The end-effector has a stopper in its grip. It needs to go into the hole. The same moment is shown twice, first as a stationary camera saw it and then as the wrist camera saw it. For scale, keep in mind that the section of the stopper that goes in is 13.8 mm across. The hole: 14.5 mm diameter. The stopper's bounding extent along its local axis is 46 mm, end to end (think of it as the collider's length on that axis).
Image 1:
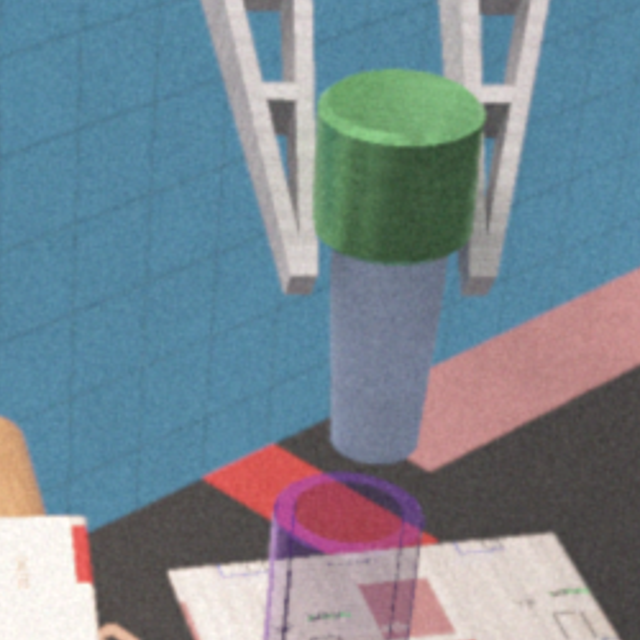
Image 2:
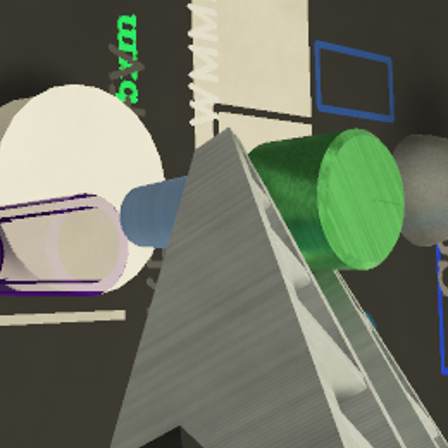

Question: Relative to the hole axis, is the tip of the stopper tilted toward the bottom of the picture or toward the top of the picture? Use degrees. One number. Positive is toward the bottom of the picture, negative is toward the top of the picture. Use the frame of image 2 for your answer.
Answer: -1
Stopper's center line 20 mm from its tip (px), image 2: (226, 209)
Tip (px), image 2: (143, 216)
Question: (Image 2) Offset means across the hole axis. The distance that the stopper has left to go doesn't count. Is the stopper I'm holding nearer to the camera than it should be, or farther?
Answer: It's farther than it should be.
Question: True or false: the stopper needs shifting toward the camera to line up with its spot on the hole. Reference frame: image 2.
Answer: True
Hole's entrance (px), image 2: (89, 244)
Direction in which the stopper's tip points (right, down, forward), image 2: [-0.61, 0.05, 0.79]
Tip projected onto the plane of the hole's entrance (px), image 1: (364, 531)
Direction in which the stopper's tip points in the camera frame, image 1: [-0.01, 0.81, 0.59]
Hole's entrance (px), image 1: (348, 511)
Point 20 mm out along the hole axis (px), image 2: (159, 239)
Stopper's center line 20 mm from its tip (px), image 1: (385, 299)
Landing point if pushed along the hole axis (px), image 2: (96, 221)
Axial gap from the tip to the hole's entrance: 13.7 mm
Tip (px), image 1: (374, 440)
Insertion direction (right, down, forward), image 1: [-0.04, 0.81, 0.59]
